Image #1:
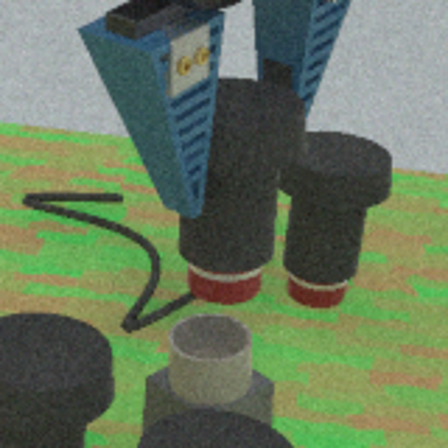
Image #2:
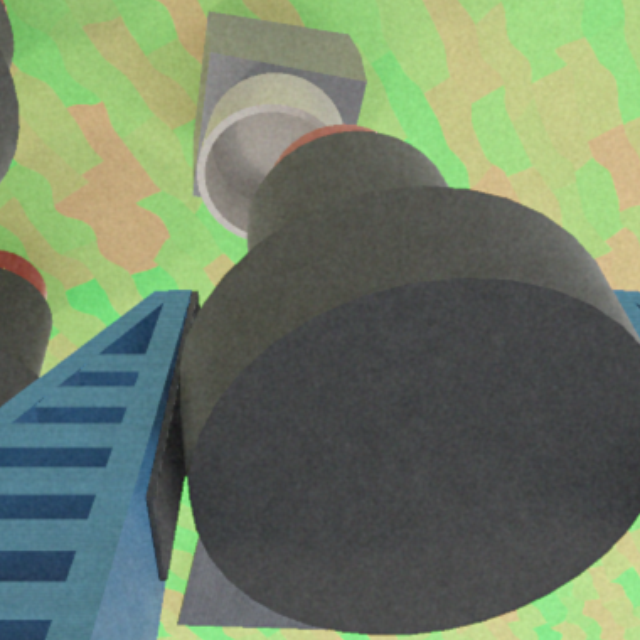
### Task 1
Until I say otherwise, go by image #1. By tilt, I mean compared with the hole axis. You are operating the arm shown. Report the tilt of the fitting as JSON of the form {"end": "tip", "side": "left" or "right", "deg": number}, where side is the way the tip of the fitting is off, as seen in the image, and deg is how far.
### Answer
{"end": "tip", "side": "left", "deg": 2}

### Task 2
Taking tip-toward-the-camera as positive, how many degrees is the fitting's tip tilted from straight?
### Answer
5 degrees

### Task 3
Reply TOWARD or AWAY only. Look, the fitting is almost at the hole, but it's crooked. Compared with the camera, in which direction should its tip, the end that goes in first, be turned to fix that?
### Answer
AWAY

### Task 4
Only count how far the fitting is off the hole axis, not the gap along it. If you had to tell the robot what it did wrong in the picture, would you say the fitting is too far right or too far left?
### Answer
I'd say it's too far right.

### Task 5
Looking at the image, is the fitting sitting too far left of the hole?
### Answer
No

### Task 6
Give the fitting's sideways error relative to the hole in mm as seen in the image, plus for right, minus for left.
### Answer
+4.3 mm

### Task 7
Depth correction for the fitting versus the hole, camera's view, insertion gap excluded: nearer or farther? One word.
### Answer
nearer
